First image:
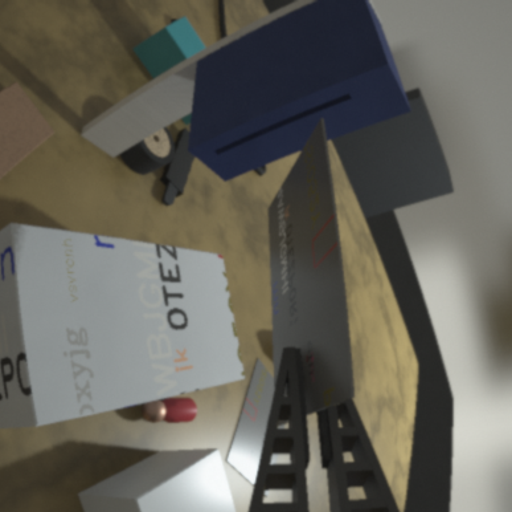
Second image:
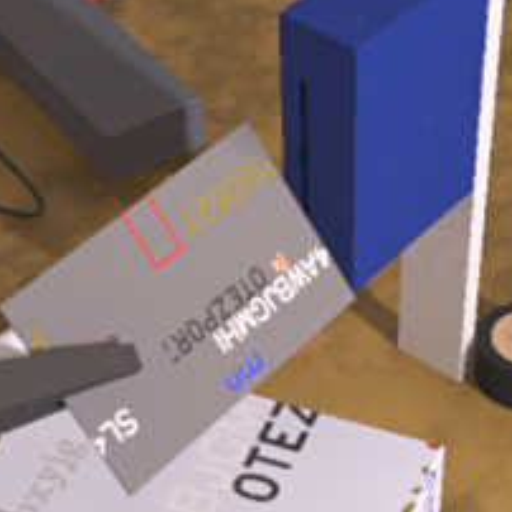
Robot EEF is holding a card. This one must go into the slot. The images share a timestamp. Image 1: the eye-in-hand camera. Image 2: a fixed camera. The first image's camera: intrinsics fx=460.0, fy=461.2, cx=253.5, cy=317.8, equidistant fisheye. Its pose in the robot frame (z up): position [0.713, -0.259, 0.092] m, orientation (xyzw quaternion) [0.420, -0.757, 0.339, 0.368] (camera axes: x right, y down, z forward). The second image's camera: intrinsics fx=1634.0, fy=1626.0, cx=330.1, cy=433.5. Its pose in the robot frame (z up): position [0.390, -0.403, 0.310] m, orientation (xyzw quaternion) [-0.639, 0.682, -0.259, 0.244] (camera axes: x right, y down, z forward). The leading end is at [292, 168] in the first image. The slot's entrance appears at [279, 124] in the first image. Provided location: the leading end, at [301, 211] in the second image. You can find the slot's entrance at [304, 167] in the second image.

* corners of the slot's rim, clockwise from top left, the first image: [213, 151], [348, 93], [352, 98], [217, 154]
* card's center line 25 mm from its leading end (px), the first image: [296, 227]
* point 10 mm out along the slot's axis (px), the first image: [280, 145]
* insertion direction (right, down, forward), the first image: [-0.01, -0.93, 0.36]
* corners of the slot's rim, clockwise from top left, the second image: [298, 78], [306, 82], [309, 248], [301, 244]
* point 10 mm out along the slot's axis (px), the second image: [279, 186]
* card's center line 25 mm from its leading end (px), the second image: [238, 263]
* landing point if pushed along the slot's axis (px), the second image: [333, 185]
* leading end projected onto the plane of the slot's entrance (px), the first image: [290, 141]
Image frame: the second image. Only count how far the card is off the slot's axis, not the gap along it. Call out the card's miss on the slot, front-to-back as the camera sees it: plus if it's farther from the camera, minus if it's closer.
-5.4 mm
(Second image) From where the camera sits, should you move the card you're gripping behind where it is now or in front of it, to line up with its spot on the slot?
Behind
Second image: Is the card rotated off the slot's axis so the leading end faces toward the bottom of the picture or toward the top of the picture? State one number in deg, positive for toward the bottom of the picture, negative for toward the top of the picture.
0
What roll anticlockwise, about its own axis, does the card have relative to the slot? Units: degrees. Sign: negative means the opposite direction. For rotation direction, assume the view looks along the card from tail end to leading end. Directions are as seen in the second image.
+41
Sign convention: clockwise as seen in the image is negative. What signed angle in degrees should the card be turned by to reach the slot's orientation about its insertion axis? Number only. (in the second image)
-41
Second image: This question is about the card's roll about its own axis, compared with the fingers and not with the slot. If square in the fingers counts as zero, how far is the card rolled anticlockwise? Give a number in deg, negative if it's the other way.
-15
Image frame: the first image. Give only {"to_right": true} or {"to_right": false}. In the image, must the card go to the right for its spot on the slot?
{"to_right": false}
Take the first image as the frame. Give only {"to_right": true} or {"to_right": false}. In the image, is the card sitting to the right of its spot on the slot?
{"to_right": true}
